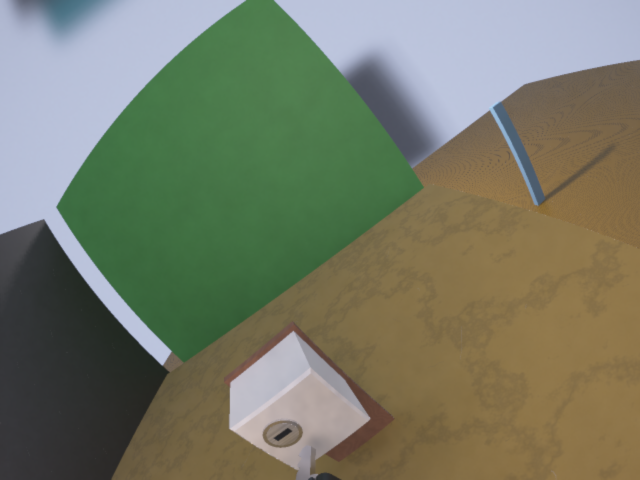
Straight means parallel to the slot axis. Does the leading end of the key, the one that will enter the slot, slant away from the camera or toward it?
away
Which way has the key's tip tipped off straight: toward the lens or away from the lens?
Away from the lens, by 8°.
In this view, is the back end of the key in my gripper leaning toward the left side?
Yes
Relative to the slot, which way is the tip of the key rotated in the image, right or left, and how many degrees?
Right, 14 degrees
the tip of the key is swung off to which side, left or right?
right
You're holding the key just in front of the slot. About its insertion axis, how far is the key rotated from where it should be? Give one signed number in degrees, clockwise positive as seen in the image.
-7°
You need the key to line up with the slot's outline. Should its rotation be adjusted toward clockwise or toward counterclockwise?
It should be adjusted toward clockwise.
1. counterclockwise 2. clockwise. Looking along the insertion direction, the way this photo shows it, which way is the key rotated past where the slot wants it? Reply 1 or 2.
1
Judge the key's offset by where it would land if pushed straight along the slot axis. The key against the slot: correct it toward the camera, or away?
toward the camera
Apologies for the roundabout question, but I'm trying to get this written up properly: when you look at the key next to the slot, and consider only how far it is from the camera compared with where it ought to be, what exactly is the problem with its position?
It's too far from the camera
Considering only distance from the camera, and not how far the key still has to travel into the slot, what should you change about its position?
Move it closer to the camera
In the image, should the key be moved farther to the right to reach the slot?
No
